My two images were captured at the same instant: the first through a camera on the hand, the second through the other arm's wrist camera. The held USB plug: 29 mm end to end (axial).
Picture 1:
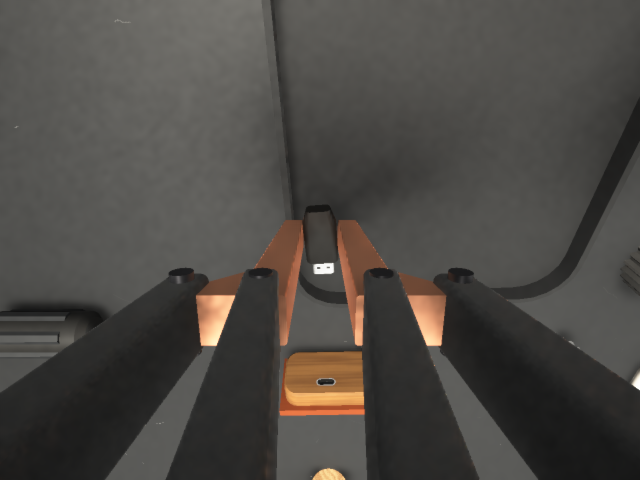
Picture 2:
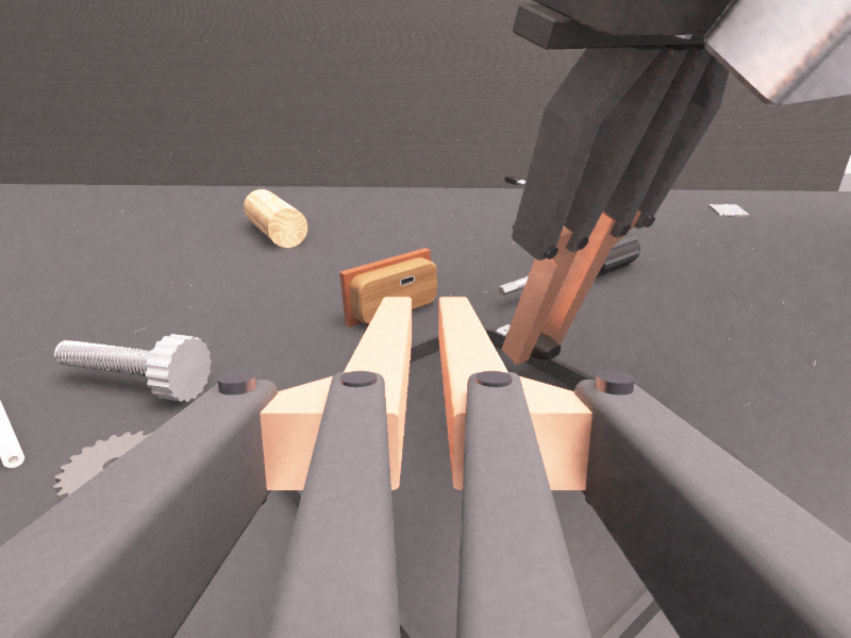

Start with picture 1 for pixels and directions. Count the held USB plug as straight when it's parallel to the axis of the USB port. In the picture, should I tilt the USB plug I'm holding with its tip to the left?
Yes
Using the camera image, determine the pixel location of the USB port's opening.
(325, 381)
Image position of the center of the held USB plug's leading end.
(324, 272)
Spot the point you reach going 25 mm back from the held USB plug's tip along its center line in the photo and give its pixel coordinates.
(318, 218)
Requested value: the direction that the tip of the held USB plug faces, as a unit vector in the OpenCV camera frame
[0.08, 0.82, 0.57]
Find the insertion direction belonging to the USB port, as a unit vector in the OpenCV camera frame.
[0.03, 0.82, 0.57]
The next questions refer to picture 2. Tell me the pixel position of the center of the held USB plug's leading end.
(502, 328)
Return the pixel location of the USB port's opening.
(407, 280)
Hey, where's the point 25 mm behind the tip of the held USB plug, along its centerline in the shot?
(546, 349)
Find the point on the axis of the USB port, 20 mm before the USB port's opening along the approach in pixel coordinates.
(429, 291)
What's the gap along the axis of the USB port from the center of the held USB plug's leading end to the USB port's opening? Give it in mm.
75 mm
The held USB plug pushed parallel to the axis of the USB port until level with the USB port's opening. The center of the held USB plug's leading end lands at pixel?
(406, 280)
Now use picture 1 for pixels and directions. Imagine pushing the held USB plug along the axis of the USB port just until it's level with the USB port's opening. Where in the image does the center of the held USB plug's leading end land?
(327, 382)
